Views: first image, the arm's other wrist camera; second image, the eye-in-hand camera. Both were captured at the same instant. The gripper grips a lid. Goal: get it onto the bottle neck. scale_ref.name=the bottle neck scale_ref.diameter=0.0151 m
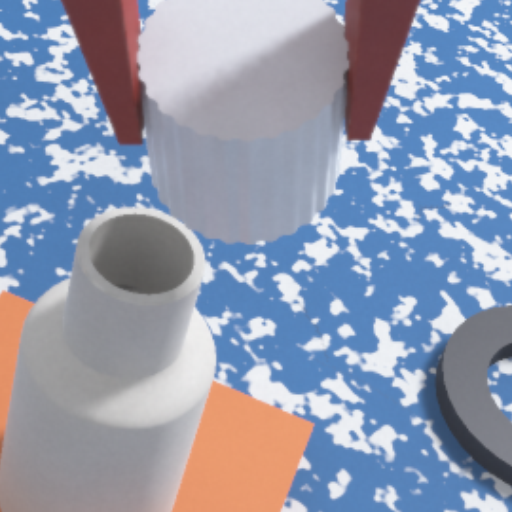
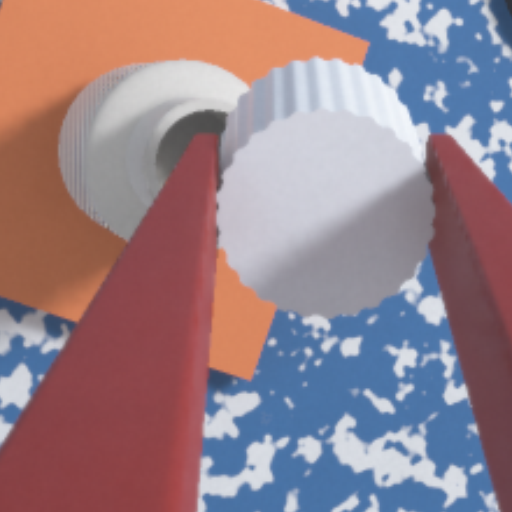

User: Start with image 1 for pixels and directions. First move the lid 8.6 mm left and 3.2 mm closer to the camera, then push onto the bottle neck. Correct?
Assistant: Not yet. Tilt the lid's rear end 10 degrees right and 17 degrees farther from the camera, pivoting on its leading end. Then make that move, and slide it straight on.
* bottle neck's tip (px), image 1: (141, 252)
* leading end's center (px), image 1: (244, 160)
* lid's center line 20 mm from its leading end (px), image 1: (242, 53)
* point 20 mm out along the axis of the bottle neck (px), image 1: (171, 127)
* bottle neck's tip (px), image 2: (209, 164)
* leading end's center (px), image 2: (318, 153)
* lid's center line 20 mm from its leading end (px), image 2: (325, 213)
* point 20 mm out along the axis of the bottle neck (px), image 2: (245, 172)
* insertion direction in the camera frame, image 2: [-0.22, 0.02, 0.98]
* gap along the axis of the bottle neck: 15.2 mm
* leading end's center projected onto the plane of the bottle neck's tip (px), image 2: (285, 148)
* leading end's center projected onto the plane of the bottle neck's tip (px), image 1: (218, 252)
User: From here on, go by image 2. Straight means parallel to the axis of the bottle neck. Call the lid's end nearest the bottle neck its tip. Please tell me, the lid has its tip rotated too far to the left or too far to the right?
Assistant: Too far to the right.
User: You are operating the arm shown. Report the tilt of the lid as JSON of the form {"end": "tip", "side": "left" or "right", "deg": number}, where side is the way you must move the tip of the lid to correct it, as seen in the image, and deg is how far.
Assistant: {"end": "tip", "side": "left", "deg": 12}
